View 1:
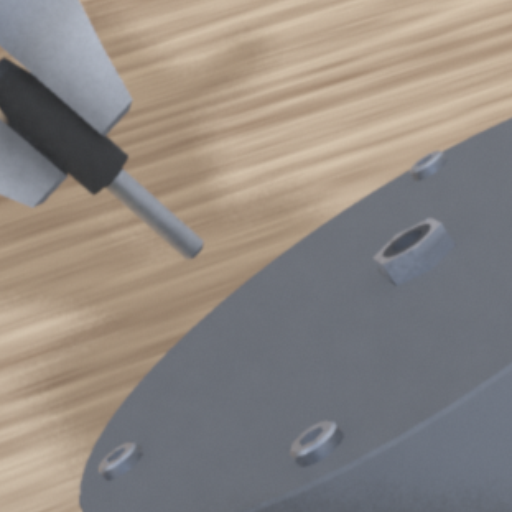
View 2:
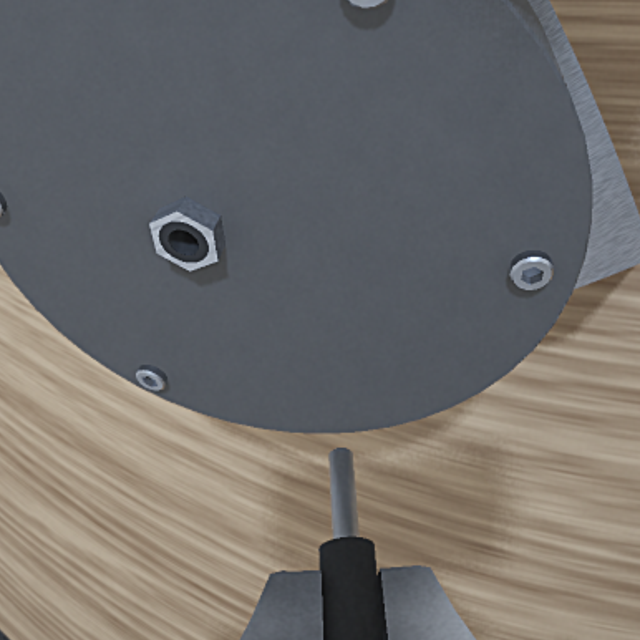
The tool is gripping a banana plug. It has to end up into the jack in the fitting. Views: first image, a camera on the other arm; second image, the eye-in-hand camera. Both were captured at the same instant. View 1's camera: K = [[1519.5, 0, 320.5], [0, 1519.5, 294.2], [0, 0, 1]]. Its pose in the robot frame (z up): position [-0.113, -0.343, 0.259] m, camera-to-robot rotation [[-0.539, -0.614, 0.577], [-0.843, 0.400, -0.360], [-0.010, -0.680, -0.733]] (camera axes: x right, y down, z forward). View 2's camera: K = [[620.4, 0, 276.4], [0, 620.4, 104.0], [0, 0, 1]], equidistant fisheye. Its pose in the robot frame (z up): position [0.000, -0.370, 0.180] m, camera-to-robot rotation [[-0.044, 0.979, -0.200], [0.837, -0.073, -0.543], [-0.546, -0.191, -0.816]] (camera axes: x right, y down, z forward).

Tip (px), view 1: [197, 252]
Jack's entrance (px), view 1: [406, 240]
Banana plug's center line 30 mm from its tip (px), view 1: [50, 121]
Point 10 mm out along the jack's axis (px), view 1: [367, 179]
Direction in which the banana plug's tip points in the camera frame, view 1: [0.70, 0.64, 0.31]
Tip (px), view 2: [340, 451]
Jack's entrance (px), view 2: [183, 242]
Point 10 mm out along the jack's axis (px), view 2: [156, 290]
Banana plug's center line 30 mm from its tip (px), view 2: [350, 620]
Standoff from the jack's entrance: 7.7 mm
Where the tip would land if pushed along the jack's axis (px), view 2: [348, 414]
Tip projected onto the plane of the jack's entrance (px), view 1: [225, 292]

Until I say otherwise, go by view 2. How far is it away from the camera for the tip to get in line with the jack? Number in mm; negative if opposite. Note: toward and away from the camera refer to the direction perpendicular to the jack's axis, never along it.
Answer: -28.5

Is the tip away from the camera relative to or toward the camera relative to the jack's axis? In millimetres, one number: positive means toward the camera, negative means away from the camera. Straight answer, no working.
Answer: -28.5

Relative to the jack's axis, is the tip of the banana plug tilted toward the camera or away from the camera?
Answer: Away

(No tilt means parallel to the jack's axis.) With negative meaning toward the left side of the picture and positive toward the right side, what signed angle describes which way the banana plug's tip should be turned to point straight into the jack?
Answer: +12°

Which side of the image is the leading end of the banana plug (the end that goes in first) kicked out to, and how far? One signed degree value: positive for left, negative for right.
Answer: 12°
